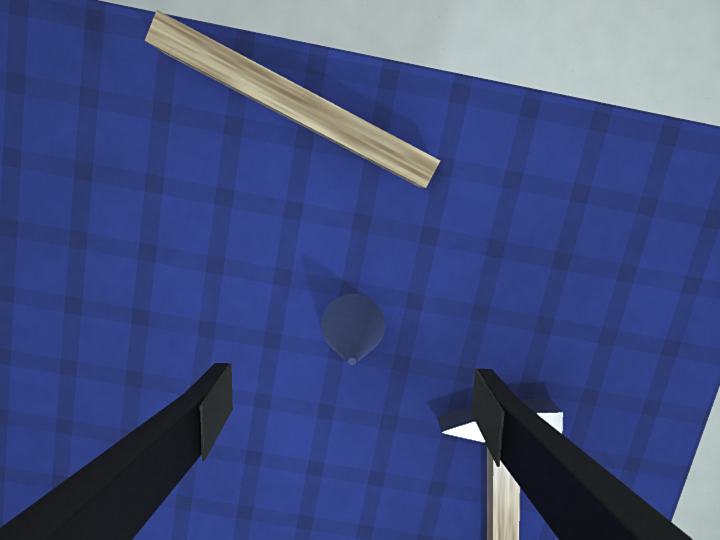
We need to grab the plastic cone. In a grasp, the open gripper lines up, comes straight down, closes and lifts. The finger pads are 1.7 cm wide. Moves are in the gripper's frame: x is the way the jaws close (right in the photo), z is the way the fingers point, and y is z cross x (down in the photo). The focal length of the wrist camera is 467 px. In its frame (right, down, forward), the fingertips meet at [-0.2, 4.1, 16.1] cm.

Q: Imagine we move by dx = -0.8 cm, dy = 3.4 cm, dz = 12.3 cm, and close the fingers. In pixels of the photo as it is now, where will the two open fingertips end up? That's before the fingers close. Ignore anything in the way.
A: [273, 351] and [408, 354]

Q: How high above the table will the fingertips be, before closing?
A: 4.2 cm

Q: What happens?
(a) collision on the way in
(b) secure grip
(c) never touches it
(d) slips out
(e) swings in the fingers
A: b
